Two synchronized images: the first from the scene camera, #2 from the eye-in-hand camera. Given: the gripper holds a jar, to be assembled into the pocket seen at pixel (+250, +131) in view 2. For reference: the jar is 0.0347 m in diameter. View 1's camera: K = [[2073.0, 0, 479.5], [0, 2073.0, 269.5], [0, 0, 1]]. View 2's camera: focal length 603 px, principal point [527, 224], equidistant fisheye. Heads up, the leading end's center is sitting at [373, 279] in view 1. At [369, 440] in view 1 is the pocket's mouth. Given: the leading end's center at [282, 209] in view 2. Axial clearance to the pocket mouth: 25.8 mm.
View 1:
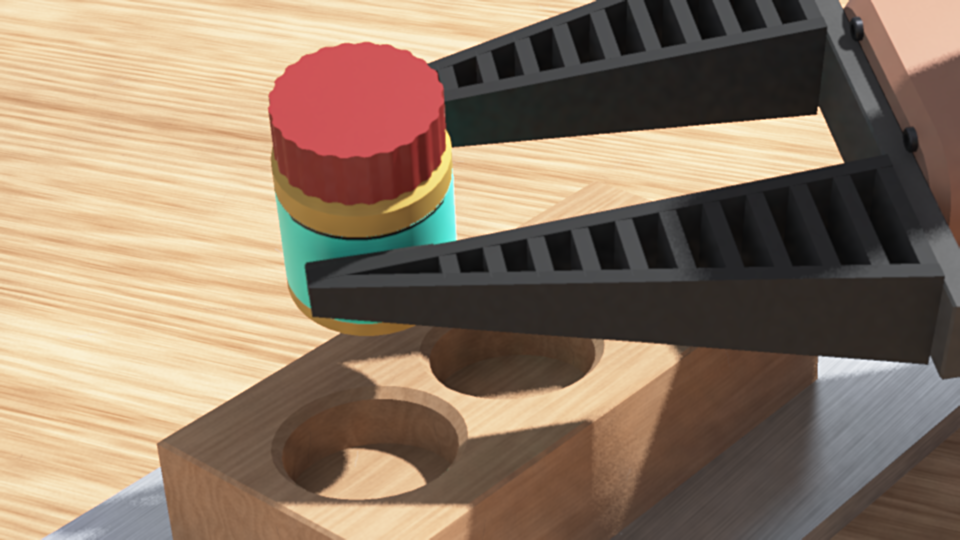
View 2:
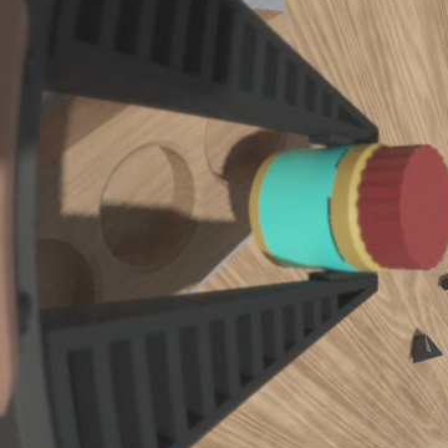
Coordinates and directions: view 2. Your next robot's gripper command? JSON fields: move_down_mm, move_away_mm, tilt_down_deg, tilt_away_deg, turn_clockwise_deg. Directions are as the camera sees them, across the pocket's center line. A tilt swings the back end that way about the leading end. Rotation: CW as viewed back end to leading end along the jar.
{"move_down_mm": -19.8, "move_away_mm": 2.9, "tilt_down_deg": 16, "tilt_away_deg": 1, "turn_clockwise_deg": 0}
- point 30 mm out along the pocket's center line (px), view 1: [355, 313]
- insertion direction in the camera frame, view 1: [0.06, 0.86, 0.50]
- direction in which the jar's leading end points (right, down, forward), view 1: [0.03, 0.70, 0.72]
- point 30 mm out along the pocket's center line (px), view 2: [318, 150]
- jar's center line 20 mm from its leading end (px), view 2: [337, 208]
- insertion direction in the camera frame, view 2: [-0.92, -0.27, 0.27]
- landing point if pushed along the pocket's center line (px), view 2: [225, 188]
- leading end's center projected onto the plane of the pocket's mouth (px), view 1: [383, 385]
